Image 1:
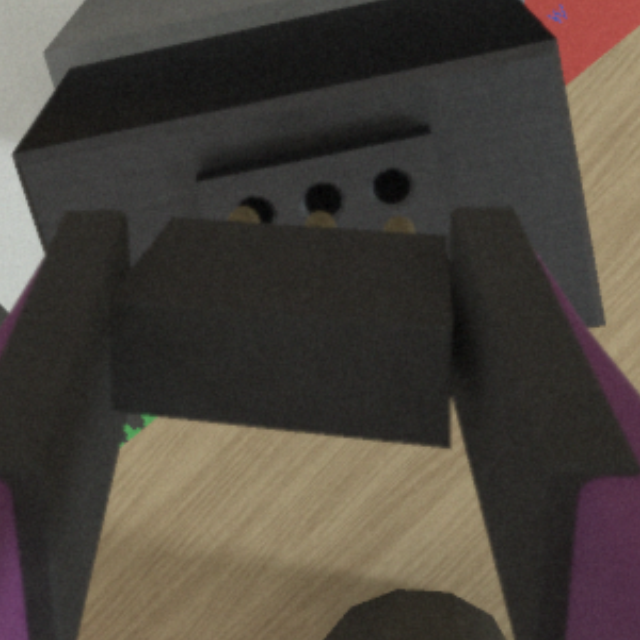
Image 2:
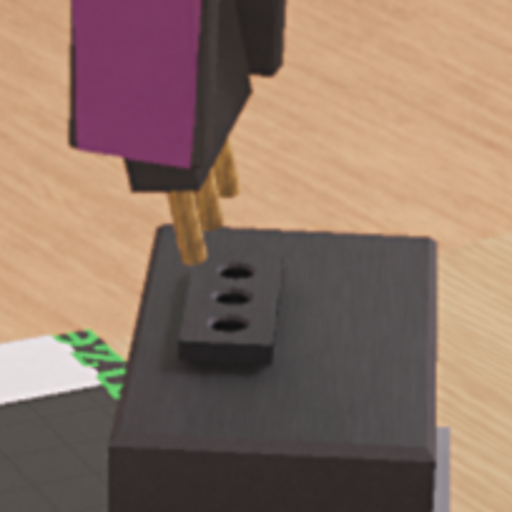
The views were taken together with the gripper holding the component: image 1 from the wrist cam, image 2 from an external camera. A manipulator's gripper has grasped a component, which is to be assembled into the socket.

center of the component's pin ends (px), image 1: (320, 226)
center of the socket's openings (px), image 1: (323, 203)
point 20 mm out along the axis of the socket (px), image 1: (328, 270)
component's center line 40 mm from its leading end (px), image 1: (278, 357)
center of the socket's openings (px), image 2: (232, 296)
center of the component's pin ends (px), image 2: (212, 225)
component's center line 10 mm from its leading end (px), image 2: (201, 177)
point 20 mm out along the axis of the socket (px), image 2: (234, 197)
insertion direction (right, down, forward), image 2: [-0.04, 0.87, 0.49]
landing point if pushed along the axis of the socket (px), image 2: (210, 295)
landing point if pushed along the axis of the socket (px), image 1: (317, 181)
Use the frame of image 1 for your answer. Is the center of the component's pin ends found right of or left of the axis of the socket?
left
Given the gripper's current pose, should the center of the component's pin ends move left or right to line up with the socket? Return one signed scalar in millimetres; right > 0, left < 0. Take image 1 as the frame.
0.7
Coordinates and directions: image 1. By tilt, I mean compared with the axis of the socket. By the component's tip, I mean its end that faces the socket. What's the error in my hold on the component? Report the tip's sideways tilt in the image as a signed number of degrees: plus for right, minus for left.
8.2°
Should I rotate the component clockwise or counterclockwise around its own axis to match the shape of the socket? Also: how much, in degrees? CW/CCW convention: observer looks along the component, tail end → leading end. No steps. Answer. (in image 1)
counterclockwise, 12.2°
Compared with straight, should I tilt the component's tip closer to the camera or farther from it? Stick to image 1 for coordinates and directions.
Closer to the camera.
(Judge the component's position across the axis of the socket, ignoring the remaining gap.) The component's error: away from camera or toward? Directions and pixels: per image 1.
Toward the camera.
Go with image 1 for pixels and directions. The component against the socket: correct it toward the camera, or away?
away
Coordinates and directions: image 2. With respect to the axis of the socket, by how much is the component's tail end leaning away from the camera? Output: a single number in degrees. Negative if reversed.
-6.0
